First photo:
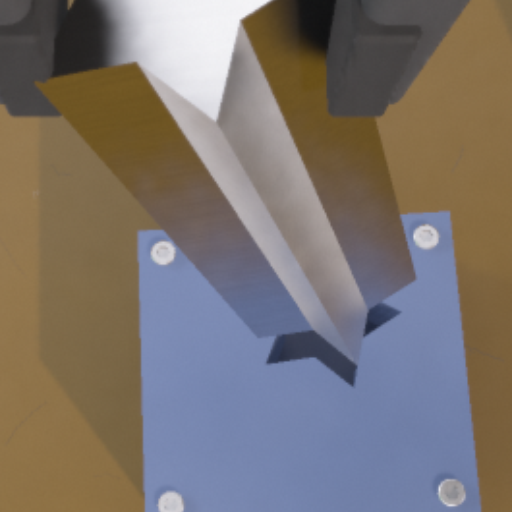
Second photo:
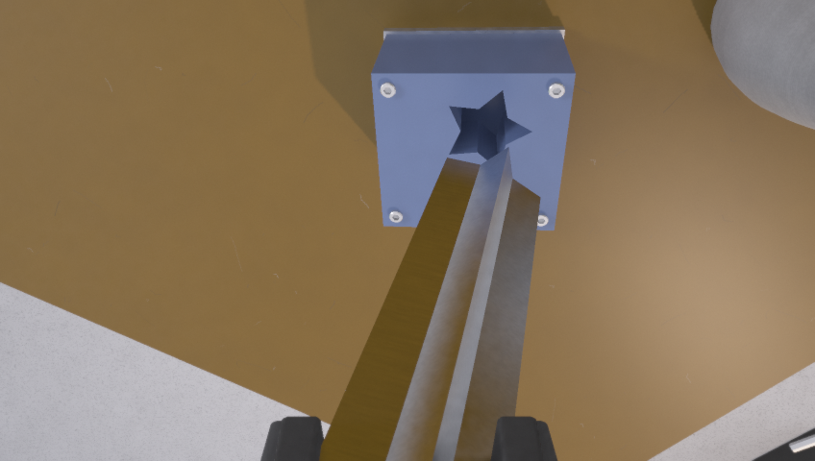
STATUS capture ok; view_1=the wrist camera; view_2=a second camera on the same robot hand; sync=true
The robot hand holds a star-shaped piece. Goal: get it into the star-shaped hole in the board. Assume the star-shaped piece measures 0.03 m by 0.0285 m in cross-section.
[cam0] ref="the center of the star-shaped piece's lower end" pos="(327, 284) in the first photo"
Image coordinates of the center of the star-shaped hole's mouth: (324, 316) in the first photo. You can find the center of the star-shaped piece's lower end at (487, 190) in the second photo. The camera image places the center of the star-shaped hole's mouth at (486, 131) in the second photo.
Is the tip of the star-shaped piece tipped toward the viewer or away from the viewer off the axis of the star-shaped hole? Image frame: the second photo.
Away

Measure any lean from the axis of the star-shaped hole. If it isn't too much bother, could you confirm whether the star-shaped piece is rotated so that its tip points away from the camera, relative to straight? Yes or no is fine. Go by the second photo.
Yes

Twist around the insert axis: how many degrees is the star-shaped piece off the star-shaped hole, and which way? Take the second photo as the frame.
2°, clockwise

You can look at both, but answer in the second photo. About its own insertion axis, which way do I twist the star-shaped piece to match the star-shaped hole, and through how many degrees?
Counterclockwise, through 2 degrees.

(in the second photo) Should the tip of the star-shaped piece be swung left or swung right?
It should be swung left.

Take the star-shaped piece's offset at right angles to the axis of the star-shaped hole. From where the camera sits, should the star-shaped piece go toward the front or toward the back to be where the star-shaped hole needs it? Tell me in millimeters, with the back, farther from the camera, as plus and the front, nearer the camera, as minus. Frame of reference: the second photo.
-1.1 mm

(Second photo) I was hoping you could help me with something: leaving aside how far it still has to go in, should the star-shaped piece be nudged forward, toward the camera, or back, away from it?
forward
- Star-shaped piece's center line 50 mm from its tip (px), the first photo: (277, 189)
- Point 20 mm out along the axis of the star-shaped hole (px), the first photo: (325, 296)
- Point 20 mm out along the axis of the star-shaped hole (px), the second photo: (486, 159)
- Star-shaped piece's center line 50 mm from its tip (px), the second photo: (458, 294)
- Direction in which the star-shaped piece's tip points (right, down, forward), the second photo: [0.24, -0.53, 0.81]
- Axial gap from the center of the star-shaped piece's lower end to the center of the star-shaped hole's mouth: 36.4 mm
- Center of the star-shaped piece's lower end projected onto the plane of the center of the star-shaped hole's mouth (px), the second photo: (486, 134)
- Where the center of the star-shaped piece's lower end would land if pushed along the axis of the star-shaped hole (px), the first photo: (325, 321)

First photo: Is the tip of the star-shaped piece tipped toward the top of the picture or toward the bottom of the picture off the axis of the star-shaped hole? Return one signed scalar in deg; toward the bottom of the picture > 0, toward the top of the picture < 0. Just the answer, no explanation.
3

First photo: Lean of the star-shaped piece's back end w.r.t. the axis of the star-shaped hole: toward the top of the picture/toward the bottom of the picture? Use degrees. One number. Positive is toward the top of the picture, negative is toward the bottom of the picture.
3
